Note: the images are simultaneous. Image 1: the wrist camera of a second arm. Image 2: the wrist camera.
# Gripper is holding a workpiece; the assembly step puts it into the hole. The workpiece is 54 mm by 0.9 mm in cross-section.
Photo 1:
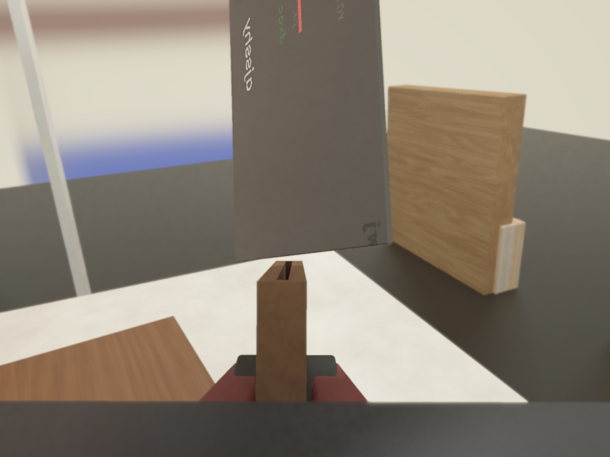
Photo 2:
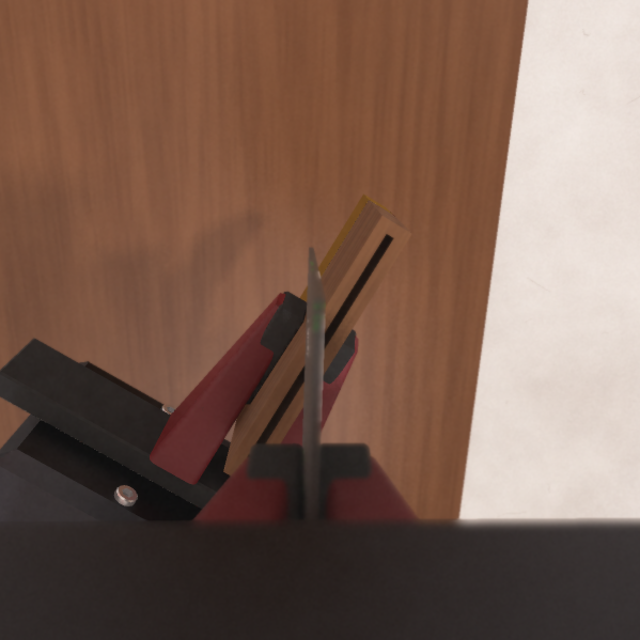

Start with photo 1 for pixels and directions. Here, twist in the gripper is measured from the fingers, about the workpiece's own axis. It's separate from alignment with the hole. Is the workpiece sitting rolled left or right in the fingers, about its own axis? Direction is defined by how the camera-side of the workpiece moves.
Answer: left
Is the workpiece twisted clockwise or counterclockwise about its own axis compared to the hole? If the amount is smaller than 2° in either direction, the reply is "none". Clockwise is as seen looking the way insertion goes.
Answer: counterclockwise
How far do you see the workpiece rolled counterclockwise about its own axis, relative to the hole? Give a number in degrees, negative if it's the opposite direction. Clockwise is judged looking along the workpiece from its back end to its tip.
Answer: 29
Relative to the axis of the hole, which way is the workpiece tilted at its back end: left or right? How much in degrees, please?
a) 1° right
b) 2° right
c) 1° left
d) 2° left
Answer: d
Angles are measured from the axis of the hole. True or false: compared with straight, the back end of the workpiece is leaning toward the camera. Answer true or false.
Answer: false
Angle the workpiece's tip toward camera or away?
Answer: away
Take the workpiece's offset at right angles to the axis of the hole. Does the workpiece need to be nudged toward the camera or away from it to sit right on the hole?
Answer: Away from it
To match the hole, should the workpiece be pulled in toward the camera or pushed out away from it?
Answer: Pushed out
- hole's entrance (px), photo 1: (286, 267)
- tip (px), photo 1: (293, 255)
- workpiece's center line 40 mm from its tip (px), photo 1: (286, 45)
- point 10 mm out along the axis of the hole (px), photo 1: (287, 216)
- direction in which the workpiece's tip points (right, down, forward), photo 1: [0.04, 1.00, -0.09]
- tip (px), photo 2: (306, 387)
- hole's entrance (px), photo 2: (315, 355)
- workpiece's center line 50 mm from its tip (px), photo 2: (307, 471)
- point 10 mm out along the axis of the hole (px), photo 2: (316, 370)
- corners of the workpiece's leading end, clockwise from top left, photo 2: (308, 254), (313, 254), (304, 517), (299, 516)
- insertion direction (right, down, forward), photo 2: [-0.01, -0.16, 0.99]
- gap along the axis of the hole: 3 mm
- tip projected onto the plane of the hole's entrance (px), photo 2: (306, 383)
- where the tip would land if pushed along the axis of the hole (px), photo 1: (293, 269)
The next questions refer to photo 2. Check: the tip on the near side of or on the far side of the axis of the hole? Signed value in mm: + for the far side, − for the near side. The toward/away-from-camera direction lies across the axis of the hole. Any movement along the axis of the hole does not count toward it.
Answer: 6
